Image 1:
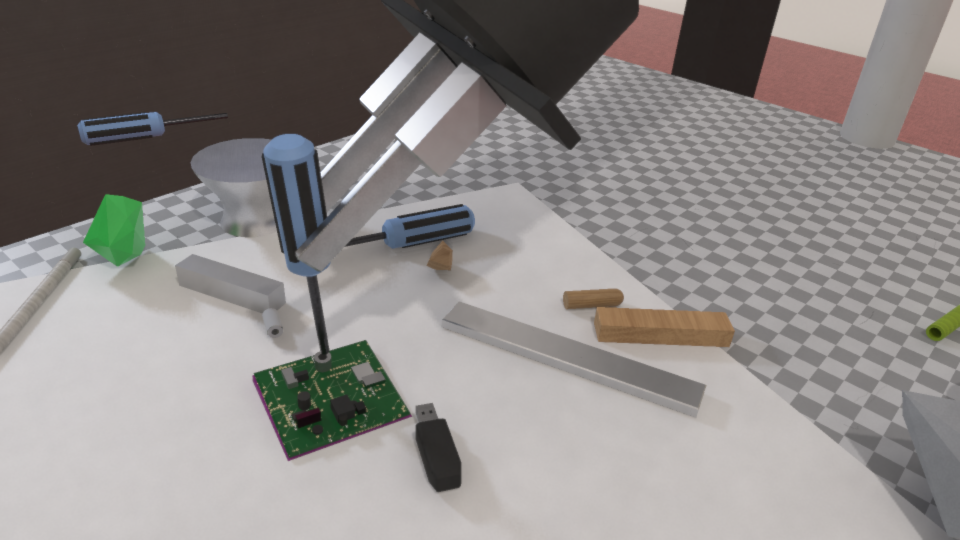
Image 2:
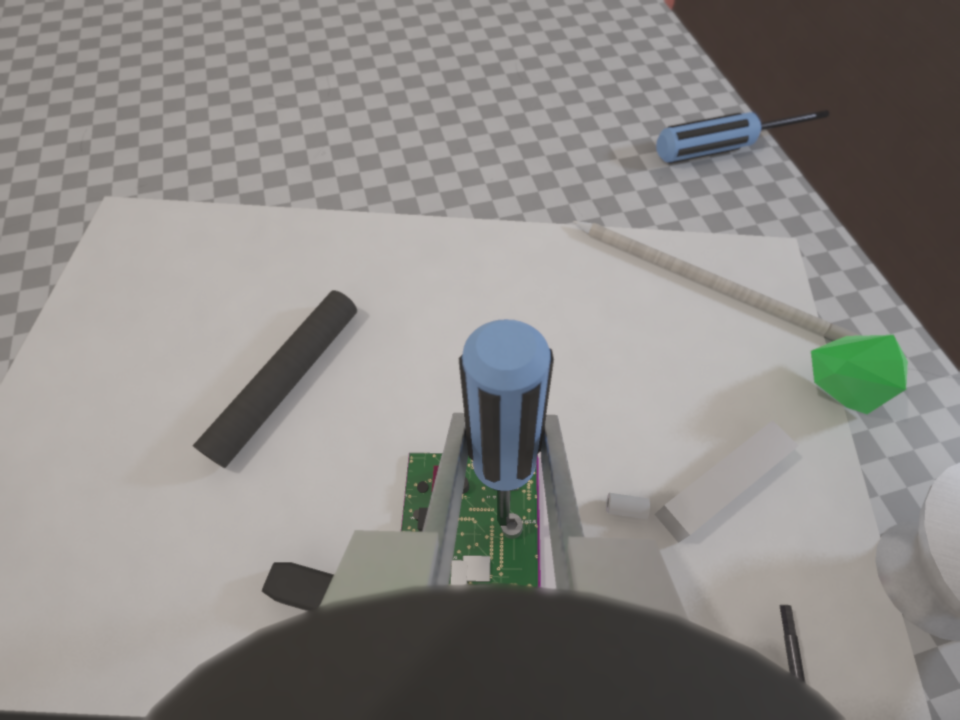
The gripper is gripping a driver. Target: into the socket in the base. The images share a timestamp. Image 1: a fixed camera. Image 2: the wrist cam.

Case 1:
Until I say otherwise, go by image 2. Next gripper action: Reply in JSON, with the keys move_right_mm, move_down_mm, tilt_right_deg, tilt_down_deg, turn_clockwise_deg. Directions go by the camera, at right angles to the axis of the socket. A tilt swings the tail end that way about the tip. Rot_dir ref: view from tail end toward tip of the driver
{"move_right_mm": 3.0, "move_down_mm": -0.3, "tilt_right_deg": -2, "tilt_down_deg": 5, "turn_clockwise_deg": 0}
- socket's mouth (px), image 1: [322, 356]
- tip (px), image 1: [325, 351]
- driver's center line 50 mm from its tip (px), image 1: [310, 268]
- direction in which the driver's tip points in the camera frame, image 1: [-0.01, 0.79, 0.62]
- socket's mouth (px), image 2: [511, 524]
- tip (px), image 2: [503, 521]
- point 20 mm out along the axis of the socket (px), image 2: [510, 509]
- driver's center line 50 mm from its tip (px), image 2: [504, 465]
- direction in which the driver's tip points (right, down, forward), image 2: [0.03, 0.57, 0.82]
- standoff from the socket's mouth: 0.58 cm
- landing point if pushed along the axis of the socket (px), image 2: [503, 525]
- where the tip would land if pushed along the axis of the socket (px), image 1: [325, 360]
